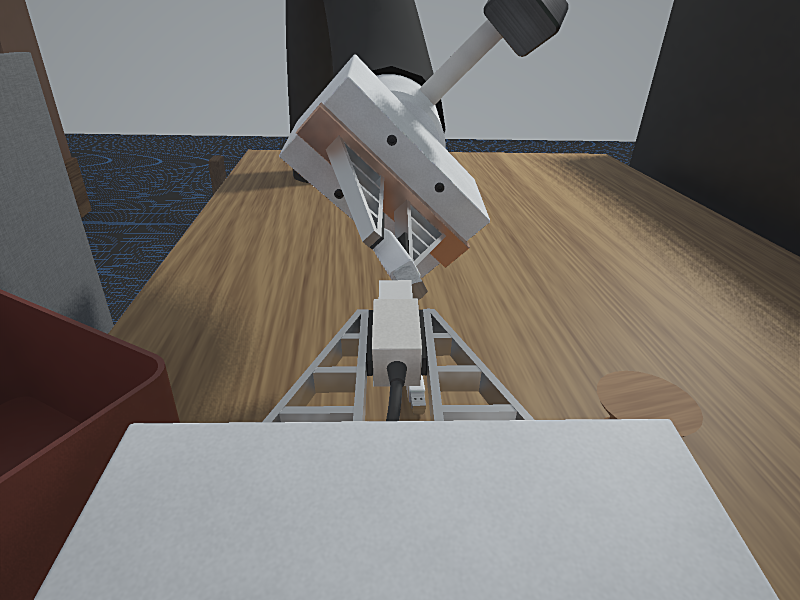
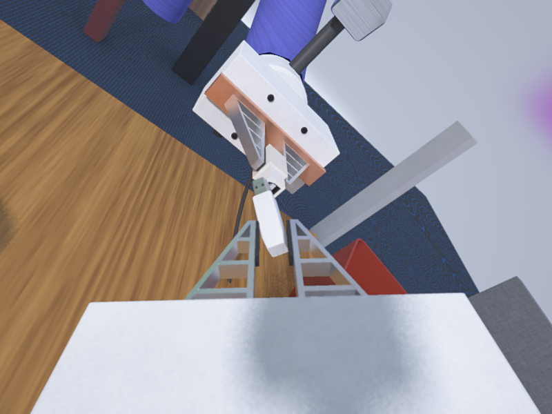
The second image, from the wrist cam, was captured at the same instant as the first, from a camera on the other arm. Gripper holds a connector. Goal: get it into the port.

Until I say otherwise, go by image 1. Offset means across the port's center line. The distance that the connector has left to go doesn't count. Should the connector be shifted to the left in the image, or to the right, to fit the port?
It should be shifted to the left.

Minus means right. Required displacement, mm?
7.5 mm

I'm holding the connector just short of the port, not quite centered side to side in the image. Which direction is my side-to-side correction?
Leftward.

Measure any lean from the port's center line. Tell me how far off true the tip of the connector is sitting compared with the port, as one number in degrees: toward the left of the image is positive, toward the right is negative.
-18°
